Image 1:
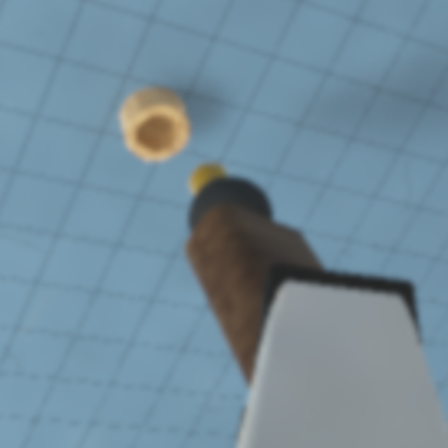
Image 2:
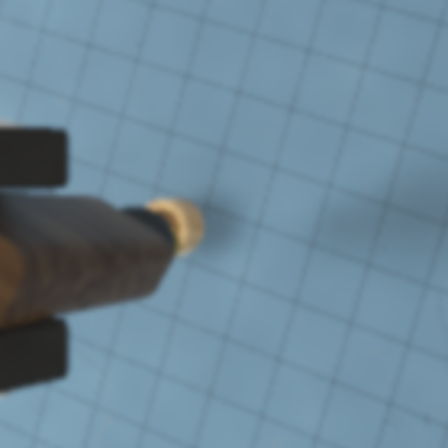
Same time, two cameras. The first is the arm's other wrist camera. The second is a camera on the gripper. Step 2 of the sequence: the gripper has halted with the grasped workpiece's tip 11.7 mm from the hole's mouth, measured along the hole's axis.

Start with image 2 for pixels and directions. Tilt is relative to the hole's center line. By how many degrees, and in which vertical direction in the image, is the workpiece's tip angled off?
2.4° down
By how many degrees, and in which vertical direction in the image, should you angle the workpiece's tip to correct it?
2.4° up
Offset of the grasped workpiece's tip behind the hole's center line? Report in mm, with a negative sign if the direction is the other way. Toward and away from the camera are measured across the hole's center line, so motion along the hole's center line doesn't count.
-7
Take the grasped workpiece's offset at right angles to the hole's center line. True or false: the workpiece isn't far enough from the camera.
True
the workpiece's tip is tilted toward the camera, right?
no
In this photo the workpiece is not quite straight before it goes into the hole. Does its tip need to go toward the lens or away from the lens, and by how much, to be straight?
Toward the lens, 5.8°
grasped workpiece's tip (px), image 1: (208, 178)
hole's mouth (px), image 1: (158, 134)
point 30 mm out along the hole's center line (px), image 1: (188, 237)
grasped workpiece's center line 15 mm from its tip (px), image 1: (235, 226)
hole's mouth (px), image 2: (161, 228)
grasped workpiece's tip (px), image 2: (164, 243)
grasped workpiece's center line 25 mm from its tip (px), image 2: (103, 248)
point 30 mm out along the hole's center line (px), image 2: (76, 240)
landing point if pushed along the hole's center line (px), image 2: (192, 239)
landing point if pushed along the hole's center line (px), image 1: (195, 142)
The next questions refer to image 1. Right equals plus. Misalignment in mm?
6 mm
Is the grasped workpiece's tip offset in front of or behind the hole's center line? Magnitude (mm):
behind, 4 mm
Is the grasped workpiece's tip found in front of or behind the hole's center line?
behind
